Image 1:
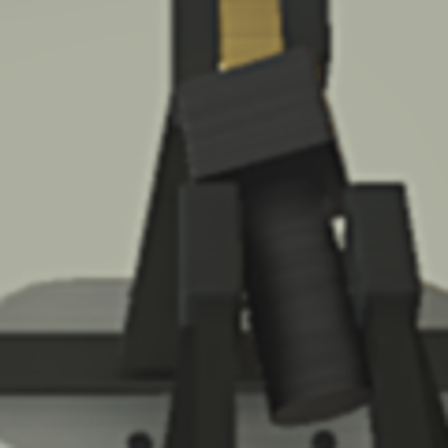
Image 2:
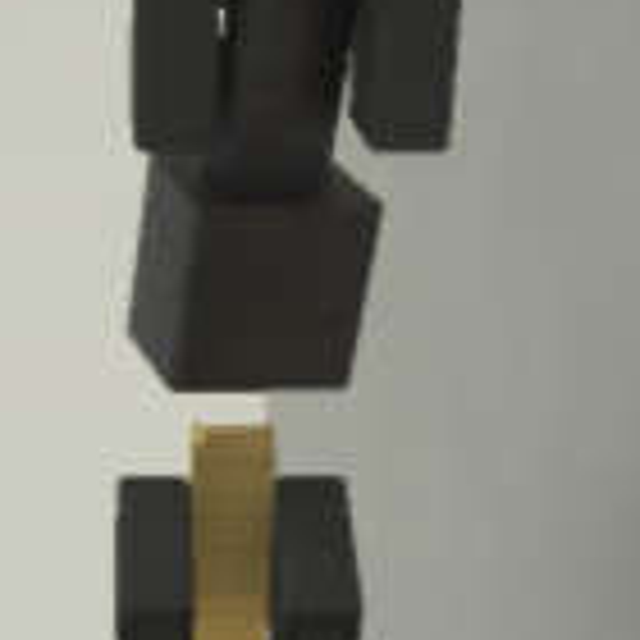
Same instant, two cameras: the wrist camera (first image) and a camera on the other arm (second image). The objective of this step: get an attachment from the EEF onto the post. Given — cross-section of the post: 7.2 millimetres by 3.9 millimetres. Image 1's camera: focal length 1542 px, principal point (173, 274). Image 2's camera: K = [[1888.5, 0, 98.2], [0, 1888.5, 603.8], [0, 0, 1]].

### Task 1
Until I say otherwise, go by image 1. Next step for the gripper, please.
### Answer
Swing the attachment's tail end 6 degrees left, pivoting on its leading end. Roll it 16 degrees clockwise, as seen from its tail end. Move the attachment 1.7 mm to the far side. Then slide it straight on.
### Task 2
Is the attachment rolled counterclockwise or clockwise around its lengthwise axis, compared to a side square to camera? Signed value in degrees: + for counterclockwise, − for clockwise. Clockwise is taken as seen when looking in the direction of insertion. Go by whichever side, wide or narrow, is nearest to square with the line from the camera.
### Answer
6
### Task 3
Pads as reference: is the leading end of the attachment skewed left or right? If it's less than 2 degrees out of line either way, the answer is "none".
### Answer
Left
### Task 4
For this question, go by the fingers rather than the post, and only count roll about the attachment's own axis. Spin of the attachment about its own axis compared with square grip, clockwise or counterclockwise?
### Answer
Counterclockwise
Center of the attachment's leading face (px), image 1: (255, 100)
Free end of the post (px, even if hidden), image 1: (252, 80)
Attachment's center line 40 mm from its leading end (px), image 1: (314, 369)
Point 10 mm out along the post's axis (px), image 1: (255, 137)
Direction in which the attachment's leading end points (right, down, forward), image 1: [-0.11, -0.75, 0.65]
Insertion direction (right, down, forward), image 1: [0.00, -0.75, 0.66]
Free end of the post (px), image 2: (233, 429)
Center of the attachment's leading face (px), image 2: (235, 361)
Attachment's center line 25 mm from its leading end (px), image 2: (282, 65)
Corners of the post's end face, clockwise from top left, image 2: (192, 420), (271, 420), (274, 438), (194, 438)
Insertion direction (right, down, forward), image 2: [0.00, 0.86, 0.50]
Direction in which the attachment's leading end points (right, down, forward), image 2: [-0.11, 0.85, 0.51]
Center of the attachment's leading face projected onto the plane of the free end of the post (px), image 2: (233, 420)
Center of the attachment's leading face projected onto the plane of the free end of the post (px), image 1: (254, 69)
